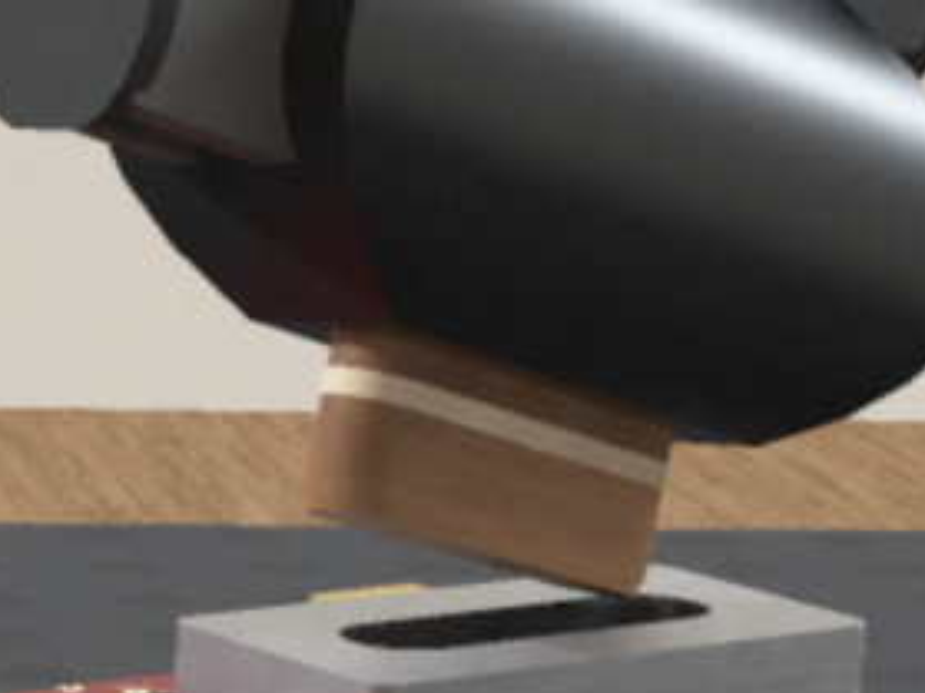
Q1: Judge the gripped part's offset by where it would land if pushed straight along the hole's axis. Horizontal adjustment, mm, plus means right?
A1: 3.9 mm

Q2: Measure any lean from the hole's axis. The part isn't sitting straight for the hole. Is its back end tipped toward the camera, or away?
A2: Away

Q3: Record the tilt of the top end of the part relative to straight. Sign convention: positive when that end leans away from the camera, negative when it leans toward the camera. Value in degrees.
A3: 17°

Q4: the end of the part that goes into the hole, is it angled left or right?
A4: left

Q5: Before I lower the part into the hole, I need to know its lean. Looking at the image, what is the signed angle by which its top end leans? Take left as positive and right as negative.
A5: -8°

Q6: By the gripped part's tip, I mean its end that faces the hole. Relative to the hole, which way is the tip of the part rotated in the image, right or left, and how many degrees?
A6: Left, 8 degrees
